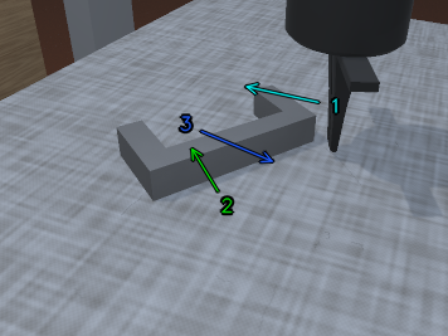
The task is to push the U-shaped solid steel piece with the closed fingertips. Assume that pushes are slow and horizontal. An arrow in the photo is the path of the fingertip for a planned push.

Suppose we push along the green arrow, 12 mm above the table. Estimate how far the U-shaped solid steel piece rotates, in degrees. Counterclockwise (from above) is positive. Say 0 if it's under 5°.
-20
